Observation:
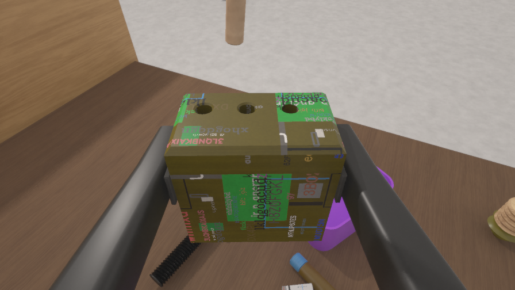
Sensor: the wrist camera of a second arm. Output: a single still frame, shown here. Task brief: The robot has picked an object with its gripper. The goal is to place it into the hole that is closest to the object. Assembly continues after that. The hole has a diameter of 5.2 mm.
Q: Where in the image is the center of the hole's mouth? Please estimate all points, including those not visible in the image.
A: [246, 107]

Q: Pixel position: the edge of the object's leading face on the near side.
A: [234, 45]

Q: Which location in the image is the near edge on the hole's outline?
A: [247, 112]

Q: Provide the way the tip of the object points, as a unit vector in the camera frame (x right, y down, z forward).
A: [-0.09, 0.73, 0.68]

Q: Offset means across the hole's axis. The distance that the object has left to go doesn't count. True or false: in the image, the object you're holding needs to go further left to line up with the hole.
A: False

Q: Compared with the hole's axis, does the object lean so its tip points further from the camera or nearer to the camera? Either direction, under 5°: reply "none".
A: none

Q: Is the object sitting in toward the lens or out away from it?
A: out

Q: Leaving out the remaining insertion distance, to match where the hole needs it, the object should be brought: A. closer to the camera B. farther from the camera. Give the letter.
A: A
